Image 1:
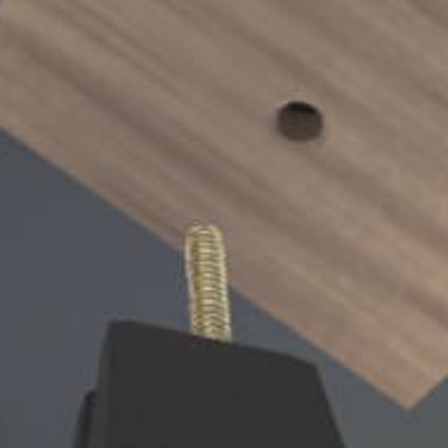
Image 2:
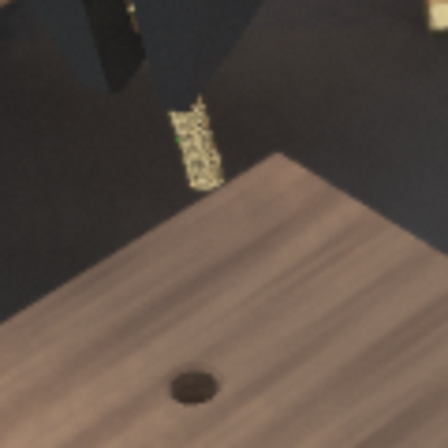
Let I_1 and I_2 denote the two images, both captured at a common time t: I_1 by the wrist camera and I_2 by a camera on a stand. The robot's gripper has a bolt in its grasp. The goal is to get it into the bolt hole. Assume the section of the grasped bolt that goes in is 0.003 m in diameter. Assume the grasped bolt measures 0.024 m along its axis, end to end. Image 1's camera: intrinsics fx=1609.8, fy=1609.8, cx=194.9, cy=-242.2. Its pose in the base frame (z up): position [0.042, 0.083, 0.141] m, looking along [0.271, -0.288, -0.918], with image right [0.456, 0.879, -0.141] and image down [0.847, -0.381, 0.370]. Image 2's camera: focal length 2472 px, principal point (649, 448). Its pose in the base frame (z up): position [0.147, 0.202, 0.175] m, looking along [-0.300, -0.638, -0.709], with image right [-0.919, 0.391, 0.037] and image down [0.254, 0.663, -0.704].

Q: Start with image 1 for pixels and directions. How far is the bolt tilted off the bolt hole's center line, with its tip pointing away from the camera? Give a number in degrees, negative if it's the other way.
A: -2
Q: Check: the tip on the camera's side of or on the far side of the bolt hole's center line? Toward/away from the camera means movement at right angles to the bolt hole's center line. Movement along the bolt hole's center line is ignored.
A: Camera's side
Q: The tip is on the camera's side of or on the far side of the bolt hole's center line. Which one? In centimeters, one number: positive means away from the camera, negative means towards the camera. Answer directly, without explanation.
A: -0.09
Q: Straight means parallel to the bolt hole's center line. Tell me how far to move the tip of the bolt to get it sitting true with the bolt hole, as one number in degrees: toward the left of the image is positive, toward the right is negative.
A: -11°
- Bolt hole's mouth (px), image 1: (298, 125)
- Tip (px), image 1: (203, 237)
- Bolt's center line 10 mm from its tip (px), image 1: (210, 328)
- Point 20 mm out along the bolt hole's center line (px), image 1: (278, 268)
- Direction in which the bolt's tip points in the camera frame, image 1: [-0.05, -0.43, 0.90]
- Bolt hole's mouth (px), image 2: (193, 382)
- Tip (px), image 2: (207, 179)
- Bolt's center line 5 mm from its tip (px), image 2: (196, 142)
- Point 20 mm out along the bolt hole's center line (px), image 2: (171, 216)
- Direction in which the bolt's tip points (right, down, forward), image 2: [0.04, 0.56, 0.83]
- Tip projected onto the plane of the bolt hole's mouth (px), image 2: (225, 338)
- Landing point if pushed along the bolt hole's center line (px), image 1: (231, 104)
